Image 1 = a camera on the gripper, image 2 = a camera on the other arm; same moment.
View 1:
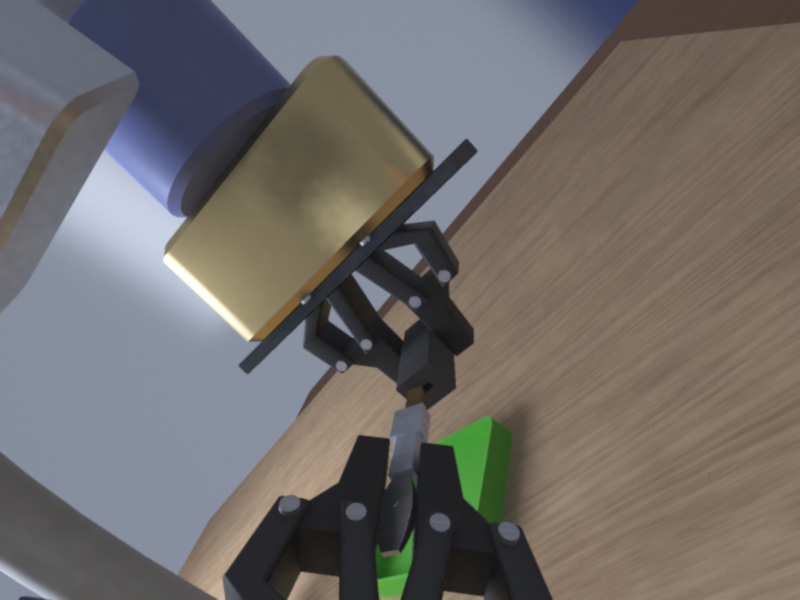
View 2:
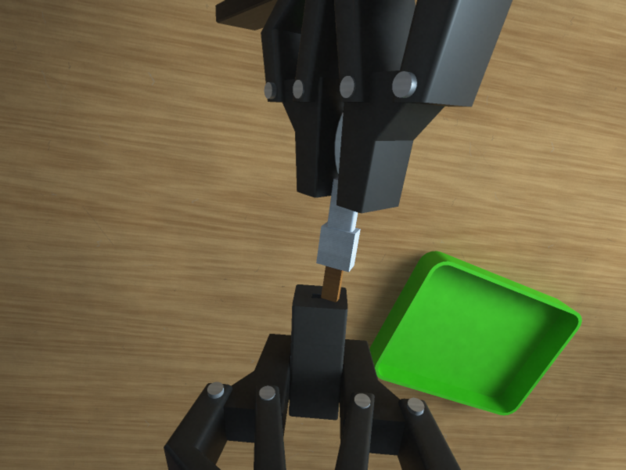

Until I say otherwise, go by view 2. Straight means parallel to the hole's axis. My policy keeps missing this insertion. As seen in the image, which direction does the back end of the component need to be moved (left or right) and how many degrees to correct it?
Left, 4.2 degrees
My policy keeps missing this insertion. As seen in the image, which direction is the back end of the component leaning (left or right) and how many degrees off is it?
Right, 4.2 degrees
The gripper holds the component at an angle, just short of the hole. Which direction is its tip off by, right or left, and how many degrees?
Left, 4.2 degrees
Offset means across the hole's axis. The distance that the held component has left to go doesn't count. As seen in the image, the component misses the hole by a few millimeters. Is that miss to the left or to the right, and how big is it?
To the right, 3.0 mm
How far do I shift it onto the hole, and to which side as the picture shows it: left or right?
3.0 mm to the left
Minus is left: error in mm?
3.0 mm
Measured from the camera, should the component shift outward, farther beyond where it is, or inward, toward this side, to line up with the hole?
Outward
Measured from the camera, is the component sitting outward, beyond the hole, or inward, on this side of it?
Inward
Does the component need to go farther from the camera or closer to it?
Farther from the camera, by 1.7 mm.
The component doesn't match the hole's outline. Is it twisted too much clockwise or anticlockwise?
clockwise
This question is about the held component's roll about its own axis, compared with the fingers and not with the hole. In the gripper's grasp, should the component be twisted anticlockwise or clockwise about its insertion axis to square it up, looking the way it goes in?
Clockwise
